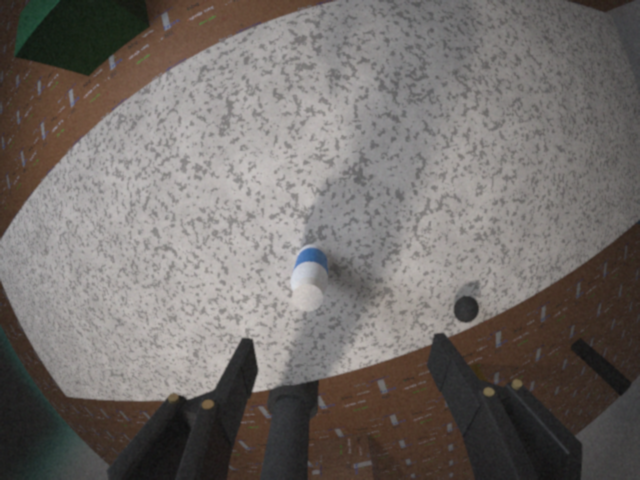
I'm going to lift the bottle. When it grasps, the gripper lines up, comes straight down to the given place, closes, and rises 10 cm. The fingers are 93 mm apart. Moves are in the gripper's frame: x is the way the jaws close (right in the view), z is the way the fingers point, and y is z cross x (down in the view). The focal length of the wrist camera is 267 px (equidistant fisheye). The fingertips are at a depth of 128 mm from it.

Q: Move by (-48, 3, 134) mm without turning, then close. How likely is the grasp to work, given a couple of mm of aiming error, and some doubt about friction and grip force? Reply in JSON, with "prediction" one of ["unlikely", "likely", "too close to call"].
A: {"prediction": "too close to call"}
